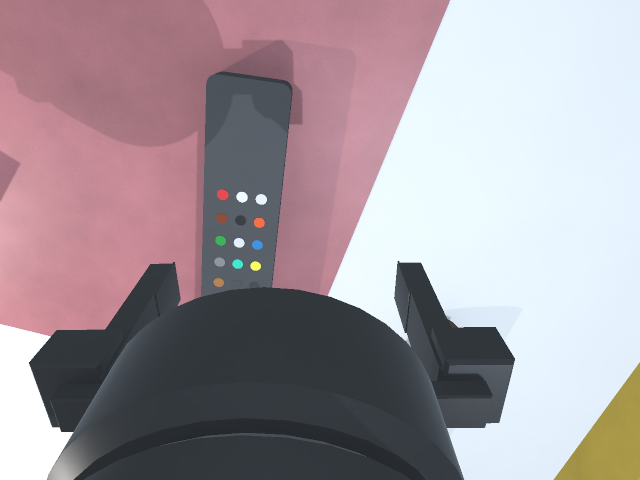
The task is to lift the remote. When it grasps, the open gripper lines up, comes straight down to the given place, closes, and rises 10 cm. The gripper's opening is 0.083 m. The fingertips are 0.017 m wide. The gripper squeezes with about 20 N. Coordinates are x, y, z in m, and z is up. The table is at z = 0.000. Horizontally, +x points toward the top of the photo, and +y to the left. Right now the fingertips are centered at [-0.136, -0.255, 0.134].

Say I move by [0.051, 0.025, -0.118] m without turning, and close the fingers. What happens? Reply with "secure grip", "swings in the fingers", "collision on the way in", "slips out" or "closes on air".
secure grip

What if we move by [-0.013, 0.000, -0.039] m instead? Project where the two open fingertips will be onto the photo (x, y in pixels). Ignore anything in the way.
[204, 262] and [379, 261]

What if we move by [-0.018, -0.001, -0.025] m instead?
[200, 285] and [385, 284]

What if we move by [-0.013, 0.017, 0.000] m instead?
[138, 309] and [349, 307]

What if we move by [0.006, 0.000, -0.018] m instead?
[188, 246] and [389, 245]

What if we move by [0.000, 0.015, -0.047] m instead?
[173, 230] and [347, 229]

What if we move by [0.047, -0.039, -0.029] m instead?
[281, 139] and [490, 139]

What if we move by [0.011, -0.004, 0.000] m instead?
[183, 255] and [407, 254]

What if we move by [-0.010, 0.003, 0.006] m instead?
[169, 312] and [388, 310]
